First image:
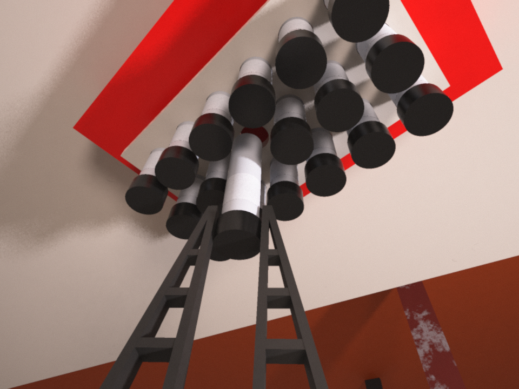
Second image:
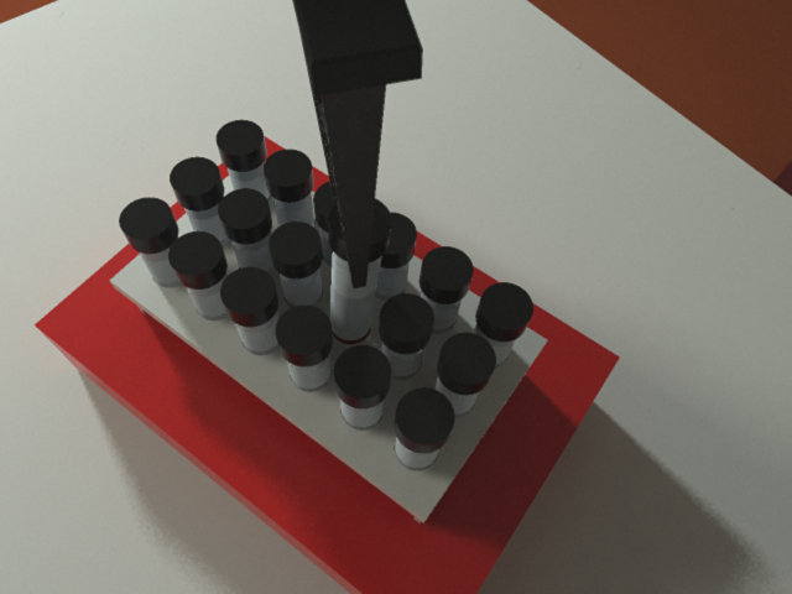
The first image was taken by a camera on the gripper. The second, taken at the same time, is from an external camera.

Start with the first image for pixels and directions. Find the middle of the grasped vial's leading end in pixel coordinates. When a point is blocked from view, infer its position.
[247, 144]
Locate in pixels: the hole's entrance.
[254, 137]
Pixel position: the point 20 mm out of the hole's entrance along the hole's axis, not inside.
[252, 156]
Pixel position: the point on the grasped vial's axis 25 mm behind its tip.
[244, 174]
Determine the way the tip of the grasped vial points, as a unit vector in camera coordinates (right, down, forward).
[0.02, -0.68, 0.73]
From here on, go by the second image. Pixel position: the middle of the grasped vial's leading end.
[350, 323]
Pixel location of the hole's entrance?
[351, 326]
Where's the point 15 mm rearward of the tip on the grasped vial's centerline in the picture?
[351, 304]
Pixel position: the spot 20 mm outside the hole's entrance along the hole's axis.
[350, 303]
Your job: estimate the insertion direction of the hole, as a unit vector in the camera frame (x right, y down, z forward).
[-0.05, 0.49, 0.87]
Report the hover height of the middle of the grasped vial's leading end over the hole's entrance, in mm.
9.4
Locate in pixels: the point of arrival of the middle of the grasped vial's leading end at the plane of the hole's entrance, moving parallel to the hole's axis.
[350, 333]
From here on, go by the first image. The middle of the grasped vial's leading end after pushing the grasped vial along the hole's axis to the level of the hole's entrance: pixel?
[248, 136]
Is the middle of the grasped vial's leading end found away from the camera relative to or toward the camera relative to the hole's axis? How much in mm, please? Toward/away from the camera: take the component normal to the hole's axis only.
0.4 mm toward
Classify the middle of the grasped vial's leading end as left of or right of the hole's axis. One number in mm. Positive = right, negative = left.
-3.4
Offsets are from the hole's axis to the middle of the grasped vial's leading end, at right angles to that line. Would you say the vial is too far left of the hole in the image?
Yes
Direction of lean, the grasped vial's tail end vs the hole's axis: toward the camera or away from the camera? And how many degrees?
4 degrees away
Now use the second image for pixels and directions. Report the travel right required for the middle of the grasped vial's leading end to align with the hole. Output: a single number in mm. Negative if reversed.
0.4
